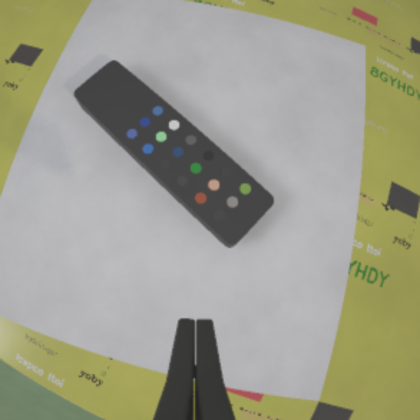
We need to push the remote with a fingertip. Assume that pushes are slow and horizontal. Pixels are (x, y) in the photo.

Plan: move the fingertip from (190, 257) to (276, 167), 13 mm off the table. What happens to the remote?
It slides, and turns counterclockwise by about 35° (seen from above).
